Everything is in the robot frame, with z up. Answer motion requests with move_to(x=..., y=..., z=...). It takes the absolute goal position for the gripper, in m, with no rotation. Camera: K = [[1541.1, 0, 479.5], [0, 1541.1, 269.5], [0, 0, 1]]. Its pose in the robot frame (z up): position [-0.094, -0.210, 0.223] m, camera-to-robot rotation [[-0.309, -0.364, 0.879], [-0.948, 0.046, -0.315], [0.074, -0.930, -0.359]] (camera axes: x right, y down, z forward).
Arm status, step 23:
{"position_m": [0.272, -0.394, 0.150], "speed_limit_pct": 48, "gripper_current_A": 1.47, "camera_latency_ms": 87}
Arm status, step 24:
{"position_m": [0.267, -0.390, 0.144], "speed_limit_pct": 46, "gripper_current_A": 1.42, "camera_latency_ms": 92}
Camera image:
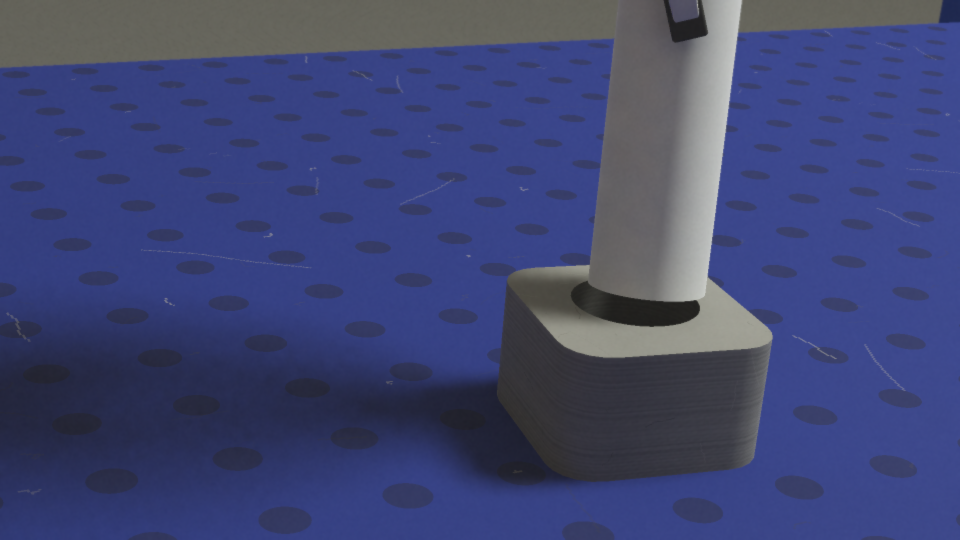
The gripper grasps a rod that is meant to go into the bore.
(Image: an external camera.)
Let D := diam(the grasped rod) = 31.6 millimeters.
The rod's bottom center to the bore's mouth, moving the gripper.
move_to(x=0.268, y=-0.388, z=0.140)
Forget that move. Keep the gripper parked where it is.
move_to(x=0.267, y=-0.390, z=0.144)
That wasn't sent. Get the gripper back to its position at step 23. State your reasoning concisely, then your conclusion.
Now at [0.267, -0.390, 0.144]
Move by [0.005, -0.004, 0.006]
x: 0.267 + 0.005 = 0.272
y: -0.390 - 0.004 = -0.394
z: 0.144 + 0.006 = 0.150
Answer: move_to(x=0.272, y=-0.394, z=0.150)
